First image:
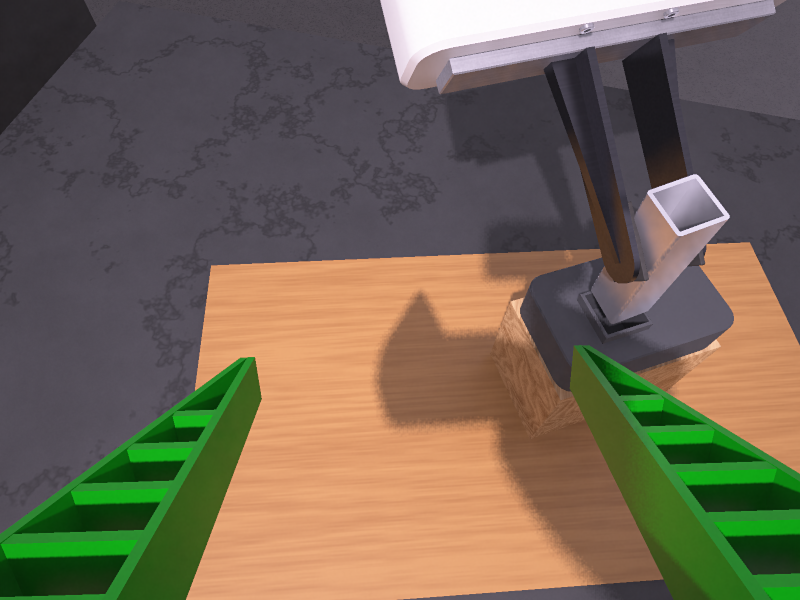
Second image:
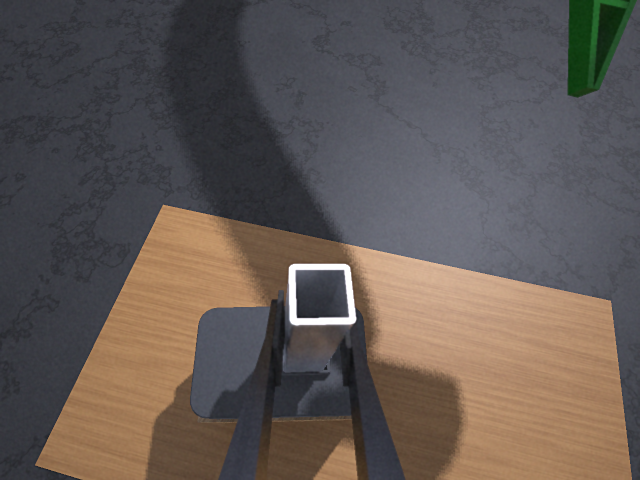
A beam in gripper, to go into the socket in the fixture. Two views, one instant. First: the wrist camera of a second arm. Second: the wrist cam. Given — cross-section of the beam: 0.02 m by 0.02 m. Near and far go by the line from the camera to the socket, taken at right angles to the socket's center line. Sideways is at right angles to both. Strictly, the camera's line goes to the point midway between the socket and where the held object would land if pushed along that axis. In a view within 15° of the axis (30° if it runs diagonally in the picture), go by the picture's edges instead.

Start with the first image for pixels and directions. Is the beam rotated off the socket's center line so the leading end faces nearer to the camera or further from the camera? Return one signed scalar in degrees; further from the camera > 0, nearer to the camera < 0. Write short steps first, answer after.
If it were straight, the beam would be seen about 38° from end-on
It's seen about 31° from end-on
Its rear end leans 38 - 31 = 7° nearer to the camera, so its leading end points further from the camera
Final answer: 7
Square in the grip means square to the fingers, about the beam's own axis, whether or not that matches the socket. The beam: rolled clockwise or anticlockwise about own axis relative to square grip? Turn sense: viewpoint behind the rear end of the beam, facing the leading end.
Anticlockwise
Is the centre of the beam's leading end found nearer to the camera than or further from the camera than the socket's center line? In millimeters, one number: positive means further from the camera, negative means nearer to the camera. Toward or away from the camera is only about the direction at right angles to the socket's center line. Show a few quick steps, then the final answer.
Leading end at (619,299), socket at (616,308)
Gap along the axis ≈ 4.5 mm
Pushed straight in, it lands at (616,303)
Its miss has a component of 3.4 px further from the camera
Scale that way ≈ 1.74 px/mm
Offset = 3.4 / 1.74 = 2.0 mm
Final answer: 2.0
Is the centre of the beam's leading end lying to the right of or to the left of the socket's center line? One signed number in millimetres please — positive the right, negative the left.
-1.4
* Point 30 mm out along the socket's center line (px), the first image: (642,273)
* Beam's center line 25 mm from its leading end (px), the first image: (637,273)
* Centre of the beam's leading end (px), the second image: (302,350)
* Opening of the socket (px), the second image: (304,347)
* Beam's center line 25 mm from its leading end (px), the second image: (307,336)
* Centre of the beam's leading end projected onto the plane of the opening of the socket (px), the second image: (302,352)
